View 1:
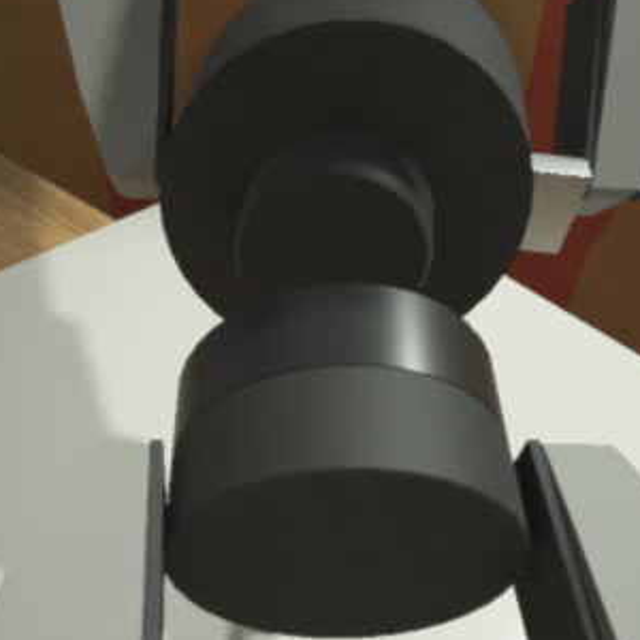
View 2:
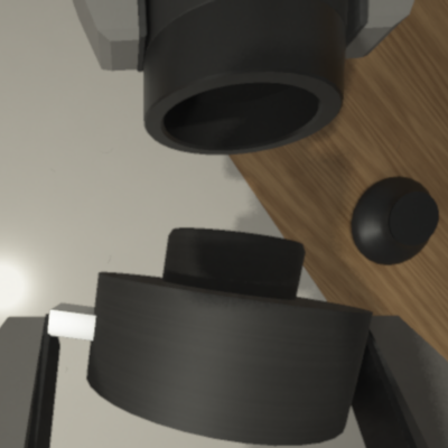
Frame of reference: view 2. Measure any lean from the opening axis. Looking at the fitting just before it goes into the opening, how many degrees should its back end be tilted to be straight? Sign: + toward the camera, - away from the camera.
+2.9°
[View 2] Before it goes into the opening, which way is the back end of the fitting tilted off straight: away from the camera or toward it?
The back end is tilted 2.9° away from the camera.
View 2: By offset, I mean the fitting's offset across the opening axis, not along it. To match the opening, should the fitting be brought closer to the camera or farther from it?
Farther
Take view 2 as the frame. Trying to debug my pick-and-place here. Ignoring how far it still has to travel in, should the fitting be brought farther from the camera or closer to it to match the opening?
Farther
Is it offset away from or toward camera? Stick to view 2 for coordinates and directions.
Toward
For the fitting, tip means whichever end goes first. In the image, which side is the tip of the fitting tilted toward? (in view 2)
Right
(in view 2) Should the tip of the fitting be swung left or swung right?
It should be swung left.
